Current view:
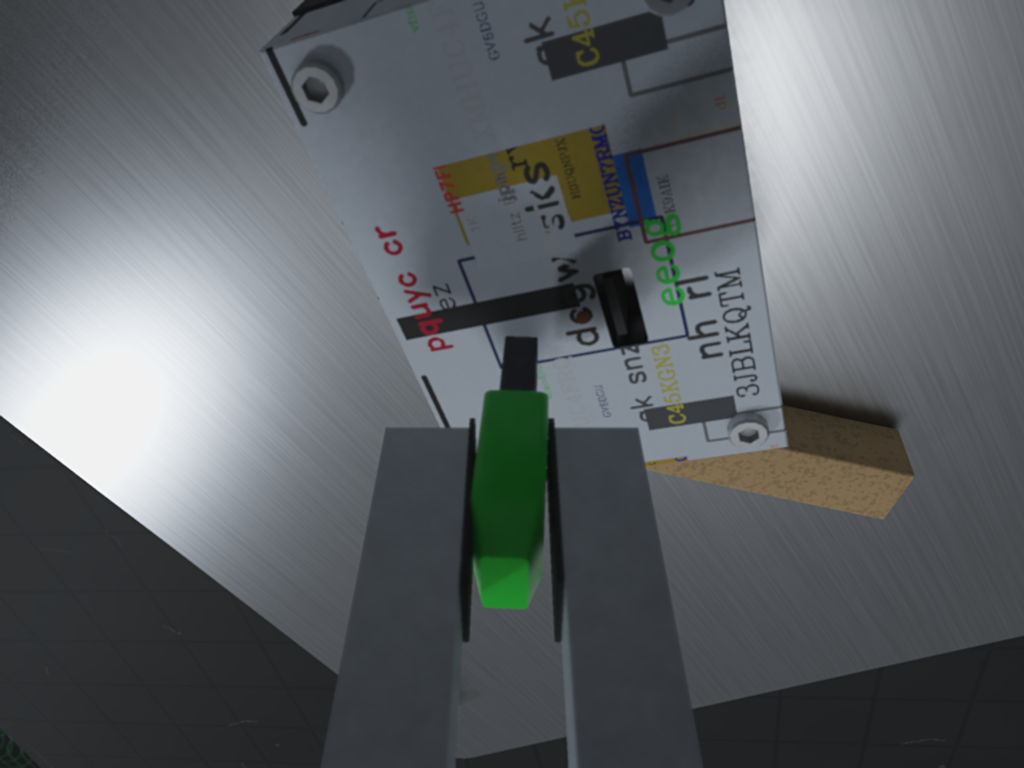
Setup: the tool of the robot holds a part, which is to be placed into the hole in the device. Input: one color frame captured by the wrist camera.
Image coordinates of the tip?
(521, 369)
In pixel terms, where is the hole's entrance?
(621, 309)
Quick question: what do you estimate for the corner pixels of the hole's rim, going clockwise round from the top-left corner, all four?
(591, 274), (630, 266), (649, 342), (613, 348)
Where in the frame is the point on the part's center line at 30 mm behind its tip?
(507, 540)
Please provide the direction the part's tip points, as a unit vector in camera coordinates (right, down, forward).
[0.06, -0.65, 0.76]
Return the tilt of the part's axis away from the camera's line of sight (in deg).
40 degrees
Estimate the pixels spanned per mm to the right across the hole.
7.3
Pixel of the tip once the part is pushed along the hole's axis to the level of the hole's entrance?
(525, 342)
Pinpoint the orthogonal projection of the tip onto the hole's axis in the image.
(620, 336)
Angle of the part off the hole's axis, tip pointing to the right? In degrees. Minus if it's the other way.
-3
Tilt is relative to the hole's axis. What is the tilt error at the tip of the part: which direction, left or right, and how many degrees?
Left, 3°
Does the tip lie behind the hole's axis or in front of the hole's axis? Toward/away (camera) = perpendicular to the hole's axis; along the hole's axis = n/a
Behind
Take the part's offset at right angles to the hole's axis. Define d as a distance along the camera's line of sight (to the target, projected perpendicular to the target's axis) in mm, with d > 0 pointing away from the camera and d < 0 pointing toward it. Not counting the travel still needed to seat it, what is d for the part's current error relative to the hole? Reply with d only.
7
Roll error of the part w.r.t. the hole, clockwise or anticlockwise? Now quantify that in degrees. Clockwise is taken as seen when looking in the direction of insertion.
Clockwise, 17 degrees
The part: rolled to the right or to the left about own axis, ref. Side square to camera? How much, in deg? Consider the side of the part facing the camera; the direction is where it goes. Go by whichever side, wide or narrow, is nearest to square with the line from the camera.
Left, 3 degrees
